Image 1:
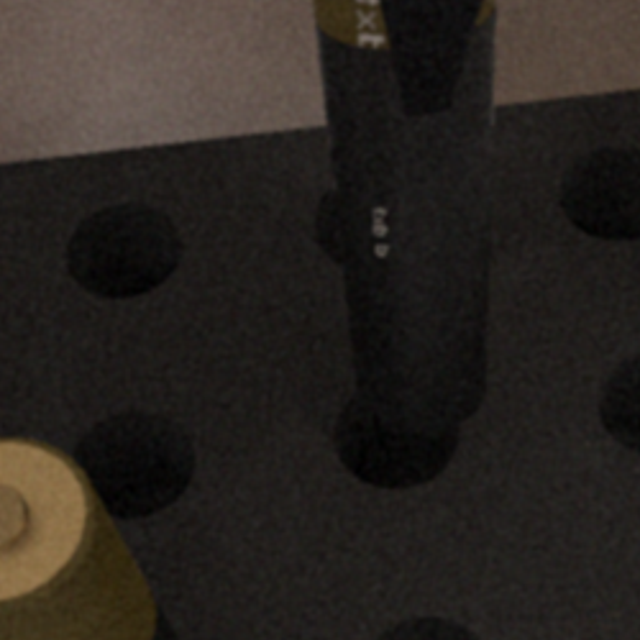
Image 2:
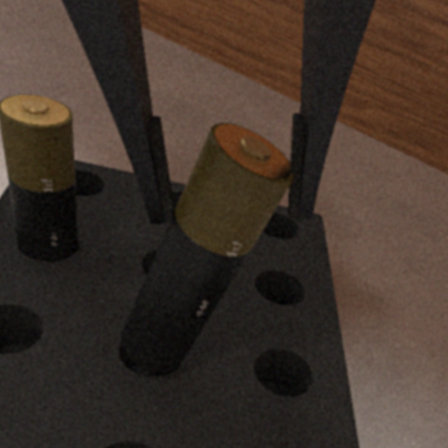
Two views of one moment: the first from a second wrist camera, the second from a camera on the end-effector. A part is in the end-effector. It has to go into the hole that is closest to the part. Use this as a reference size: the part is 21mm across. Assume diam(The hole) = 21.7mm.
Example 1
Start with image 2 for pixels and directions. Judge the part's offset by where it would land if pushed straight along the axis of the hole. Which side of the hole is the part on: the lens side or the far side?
the lens side
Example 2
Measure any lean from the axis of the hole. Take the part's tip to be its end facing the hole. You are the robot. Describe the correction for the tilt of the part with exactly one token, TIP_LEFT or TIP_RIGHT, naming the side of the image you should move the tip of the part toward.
TIP_RIGHT
